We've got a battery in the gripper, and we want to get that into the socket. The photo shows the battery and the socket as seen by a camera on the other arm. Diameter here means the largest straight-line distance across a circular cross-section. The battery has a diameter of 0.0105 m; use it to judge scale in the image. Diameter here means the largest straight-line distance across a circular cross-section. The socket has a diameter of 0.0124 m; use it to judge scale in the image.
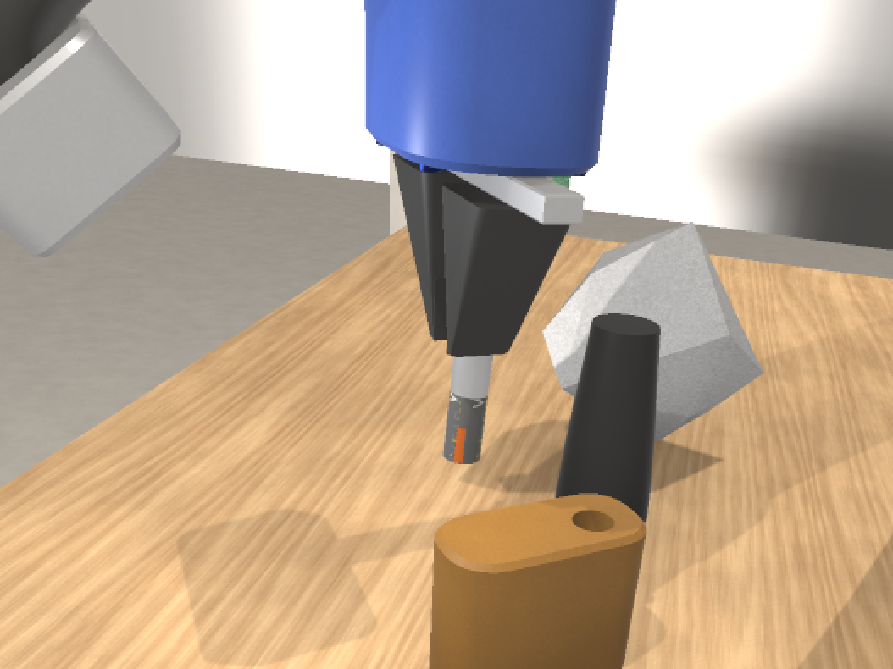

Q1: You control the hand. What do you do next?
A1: Tilt the battery's back end 3° left and 3° to the near side, pivoting on its tip. Shift the battery 39.2 mm right and 6.1 mm to the near side. Then push it straight in.
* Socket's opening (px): (593, 520)
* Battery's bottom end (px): (461, 457)
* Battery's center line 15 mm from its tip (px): (467, 407)
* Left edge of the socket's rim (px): (571, 518)
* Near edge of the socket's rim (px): (593, 531)
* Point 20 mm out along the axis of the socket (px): (601, 458)
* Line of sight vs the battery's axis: 67°
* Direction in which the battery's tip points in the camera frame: [-0.15, 0.88, 0.45]
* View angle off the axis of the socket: 61°
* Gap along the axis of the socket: 13.1 mm
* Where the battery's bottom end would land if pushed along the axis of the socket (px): (459, 498)
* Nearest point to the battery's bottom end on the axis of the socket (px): (598, 480)
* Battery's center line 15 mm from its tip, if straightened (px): (463, 408)
